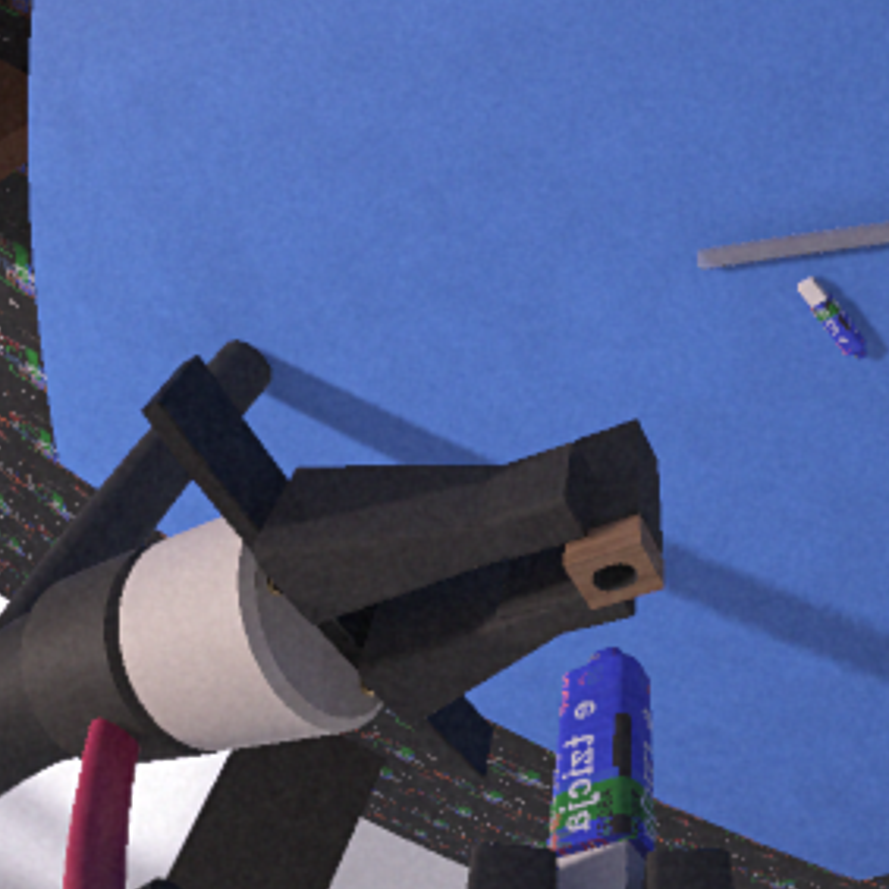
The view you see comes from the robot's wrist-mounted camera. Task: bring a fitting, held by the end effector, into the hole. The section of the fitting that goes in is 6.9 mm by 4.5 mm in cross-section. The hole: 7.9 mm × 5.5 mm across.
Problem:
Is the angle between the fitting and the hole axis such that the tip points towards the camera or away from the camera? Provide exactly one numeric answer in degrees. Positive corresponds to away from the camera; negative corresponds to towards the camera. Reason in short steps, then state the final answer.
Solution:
If it were straight, the fitting would be seen about 49° from end-on
It's seen about 40° from end-on
Its rear end leans 49 - 40 = 9° towards the camera, so its tip points away from the camera
So: 9
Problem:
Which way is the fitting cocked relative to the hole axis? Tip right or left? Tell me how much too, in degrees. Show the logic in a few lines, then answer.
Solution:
Tip at (607,656)
30 mm back along its center line: (603,792)
If it were straight, that would be at (604,812)
The difference has a component of 1.6 px left
At about 7.14 px/mm, that's 1.6 / 7.14 = 0.2 mm
Its rear end leans asin(0.2 / 30) = 0° that way
So: 0°
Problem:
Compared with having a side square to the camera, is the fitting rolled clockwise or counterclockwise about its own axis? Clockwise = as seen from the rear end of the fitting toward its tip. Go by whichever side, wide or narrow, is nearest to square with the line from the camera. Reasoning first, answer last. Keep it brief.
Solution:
Across its tip, its midline runs from (593,661) to (621,650)
Square to the camera, that would run from (592,655) to (623,656)
So it's rolled about 28° counterclockwise
So: Counterclockwise
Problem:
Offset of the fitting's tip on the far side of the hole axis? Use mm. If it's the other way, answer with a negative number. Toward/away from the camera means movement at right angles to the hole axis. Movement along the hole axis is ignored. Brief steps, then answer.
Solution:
Tip at (607,656), hole at (614,577)
Gap along the axis ≈ 15.0 mm
Pushed straight in, it lands at (609,592)
Its miss has a component of 15.5 px away from the camera
Scale that way ≈ 3.99 px/mm
Offset = 15.5 / 3.99 = 3.9 mm
So: 3.9
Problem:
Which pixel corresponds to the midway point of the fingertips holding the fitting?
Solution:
(600,885)
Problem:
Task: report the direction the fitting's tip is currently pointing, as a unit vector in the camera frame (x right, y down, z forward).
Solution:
[0.00, -0.46, 0.89]
